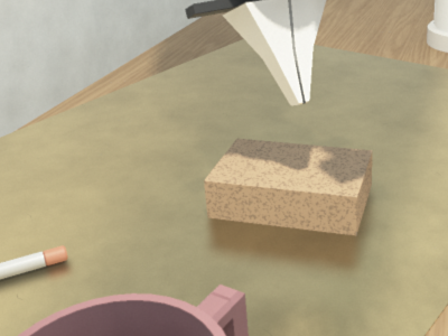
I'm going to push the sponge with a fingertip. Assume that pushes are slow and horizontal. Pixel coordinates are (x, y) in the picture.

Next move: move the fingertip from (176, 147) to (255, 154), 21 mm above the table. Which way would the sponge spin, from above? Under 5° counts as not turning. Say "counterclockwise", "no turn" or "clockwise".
clockwise
